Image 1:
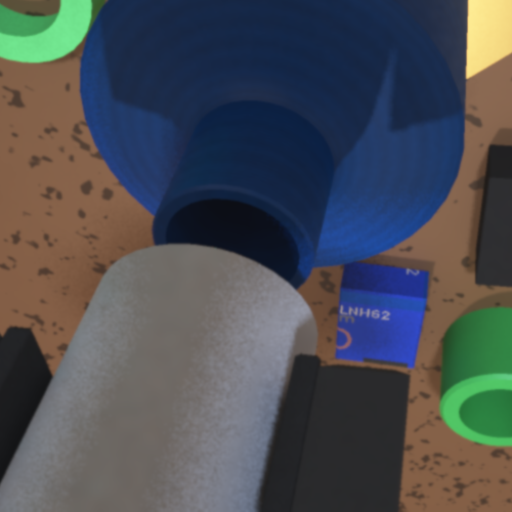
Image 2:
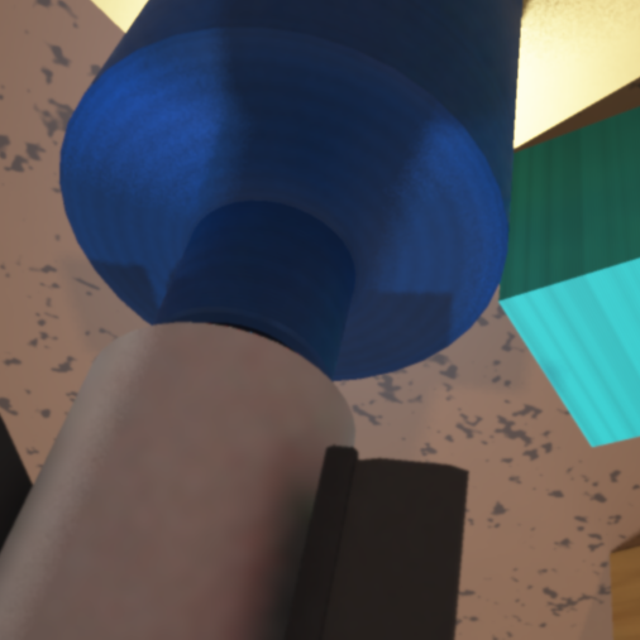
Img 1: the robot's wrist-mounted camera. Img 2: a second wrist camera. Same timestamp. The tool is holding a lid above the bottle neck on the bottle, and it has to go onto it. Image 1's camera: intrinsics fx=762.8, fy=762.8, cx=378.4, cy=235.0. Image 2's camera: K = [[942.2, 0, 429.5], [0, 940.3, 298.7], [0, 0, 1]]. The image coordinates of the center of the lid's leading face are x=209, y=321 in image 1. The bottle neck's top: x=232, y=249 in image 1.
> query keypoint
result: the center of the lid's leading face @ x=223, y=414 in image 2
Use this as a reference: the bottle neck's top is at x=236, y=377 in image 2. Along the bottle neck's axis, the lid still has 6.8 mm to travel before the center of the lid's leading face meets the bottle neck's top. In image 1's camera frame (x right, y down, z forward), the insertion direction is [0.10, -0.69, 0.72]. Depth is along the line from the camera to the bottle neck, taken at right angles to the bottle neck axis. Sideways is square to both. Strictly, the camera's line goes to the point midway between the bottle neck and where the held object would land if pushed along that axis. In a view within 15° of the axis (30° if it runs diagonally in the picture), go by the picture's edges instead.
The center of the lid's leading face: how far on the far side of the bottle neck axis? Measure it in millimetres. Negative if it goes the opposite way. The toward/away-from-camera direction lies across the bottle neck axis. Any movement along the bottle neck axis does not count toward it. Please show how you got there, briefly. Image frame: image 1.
Image 1: leading end at x=209, y=321, bottle neck at x=232, y=249
Image 2: leading end at x=223, y=414, bottle neck at x=236, y=377
Let g be the gap along the axis, d the offset away from image 1's camera, and s the offset to the right in image 1
s ≈ 0.1 mm
In image 1 it looks 7.3 mm out along the axis: 0.74 g + 0.68 d = 7.3
In image 2 it looks 3.2 mm out along the axis: 0.78 g - 0.62 d - 0.01 s = 3.2
Solving: g = 6.8 mm, d = 3.4 mm
=> 3.4
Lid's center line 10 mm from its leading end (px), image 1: x=180, y=407
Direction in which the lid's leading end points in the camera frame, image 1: [0.10, -0.69, 0.72]
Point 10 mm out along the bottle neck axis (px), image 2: x=205, y=470
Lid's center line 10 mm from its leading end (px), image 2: x=187, y=521
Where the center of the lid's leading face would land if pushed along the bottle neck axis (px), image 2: x=243, y=353
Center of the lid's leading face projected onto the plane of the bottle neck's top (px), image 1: x=226, y=271
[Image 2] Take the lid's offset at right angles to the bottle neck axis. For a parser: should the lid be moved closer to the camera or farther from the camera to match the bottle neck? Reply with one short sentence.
It should be moved farther from the camera.
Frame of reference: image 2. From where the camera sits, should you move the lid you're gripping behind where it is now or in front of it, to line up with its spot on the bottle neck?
Behind
